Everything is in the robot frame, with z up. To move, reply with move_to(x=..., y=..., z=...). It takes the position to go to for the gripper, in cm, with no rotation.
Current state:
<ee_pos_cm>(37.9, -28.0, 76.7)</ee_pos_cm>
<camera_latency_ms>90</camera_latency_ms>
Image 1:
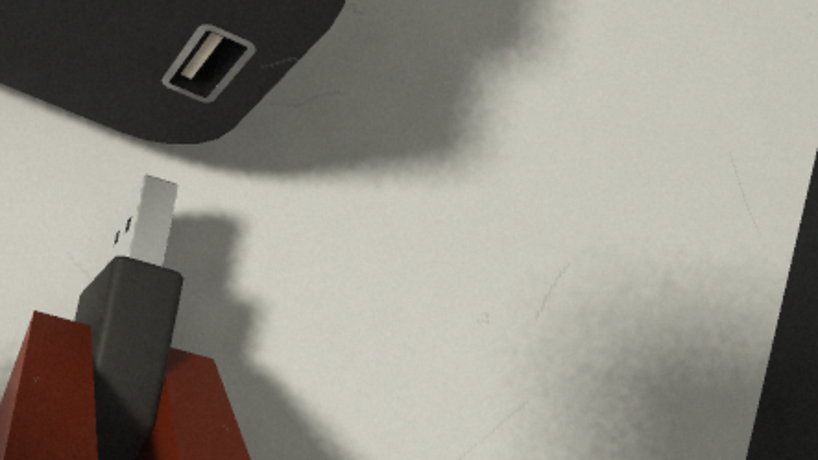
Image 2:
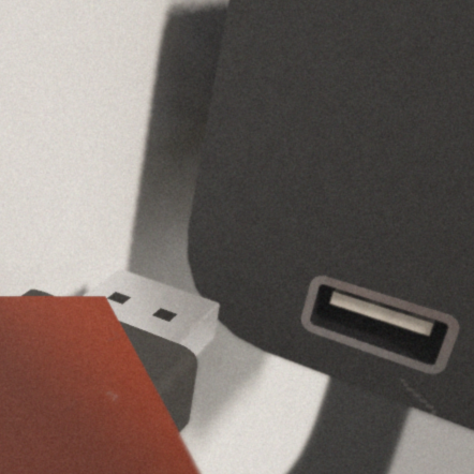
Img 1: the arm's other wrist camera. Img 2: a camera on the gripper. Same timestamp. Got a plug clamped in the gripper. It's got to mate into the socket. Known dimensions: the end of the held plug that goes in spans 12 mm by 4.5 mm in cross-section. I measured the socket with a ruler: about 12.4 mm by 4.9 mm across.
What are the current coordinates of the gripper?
(37.9, -28.0, 76.7)
